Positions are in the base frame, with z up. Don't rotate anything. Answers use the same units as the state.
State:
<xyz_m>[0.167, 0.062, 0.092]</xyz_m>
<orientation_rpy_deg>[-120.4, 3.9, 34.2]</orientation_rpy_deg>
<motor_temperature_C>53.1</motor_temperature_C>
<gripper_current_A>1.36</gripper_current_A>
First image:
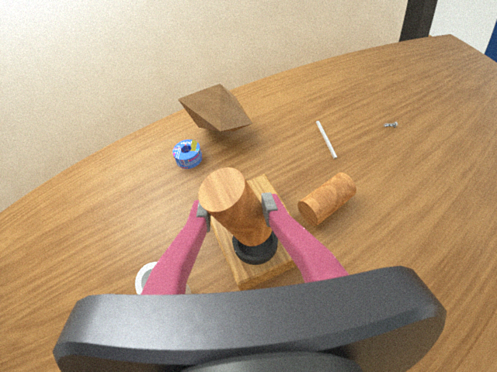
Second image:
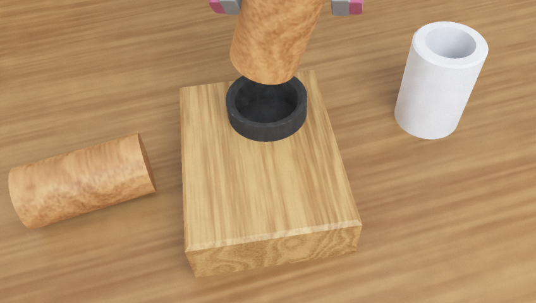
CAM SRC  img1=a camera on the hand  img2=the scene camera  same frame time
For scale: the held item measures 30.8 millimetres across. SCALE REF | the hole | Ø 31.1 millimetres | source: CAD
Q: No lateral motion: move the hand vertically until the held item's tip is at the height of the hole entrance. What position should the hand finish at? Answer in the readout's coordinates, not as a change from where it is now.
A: [0.167, 0.062, 0.069]
